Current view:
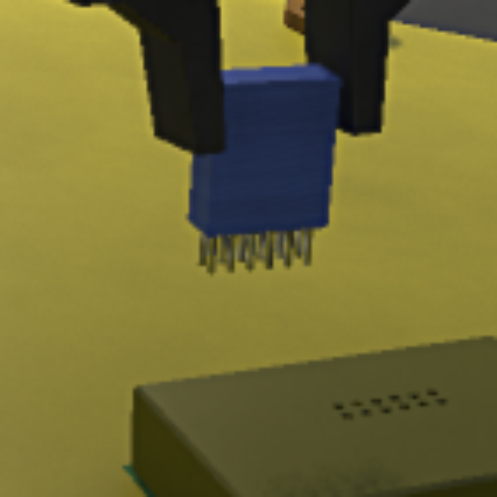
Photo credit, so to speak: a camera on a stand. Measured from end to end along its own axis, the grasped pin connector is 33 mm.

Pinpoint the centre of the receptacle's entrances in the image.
(390, 404)
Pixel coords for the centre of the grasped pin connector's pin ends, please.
(254, 264)
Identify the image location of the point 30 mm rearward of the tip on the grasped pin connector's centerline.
(268, 92)
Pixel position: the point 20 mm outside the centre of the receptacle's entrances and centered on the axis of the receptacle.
(398, 293)
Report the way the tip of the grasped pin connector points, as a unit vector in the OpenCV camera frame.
[-0.07, 0.92, 0.39]
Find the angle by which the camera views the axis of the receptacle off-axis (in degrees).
65.2 degrees
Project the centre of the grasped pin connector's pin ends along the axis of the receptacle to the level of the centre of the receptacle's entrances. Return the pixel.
(249, 369)
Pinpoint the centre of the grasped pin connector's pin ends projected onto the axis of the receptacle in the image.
(398, 297)
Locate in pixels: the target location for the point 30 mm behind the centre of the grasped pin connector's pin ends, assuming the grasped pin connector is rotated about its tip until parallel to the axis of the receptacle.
(262, 93)
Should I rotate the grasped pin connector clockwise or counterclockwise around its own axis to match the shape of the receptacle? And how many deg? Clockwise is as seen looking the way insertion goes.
0.0 degrees
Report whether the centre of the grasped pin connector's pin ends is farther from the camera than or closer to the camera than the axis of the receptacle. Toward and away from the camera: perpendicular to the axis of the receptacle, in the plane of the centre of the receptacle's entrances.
Farther
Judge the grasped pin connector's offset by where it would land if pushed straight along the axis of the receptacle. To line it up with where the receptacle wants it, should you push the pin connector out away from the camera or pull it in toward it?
Pull in
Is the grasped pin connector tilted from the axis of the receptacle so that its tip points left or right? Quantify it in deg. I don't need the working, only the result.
Left, 1.6 degrees
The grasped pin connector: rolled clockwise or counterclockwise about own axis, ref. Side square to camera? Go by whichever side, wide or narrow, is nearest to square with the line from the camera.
Counterclockwise
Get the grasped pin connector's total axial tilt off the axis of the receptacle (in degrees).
2.3 degrees
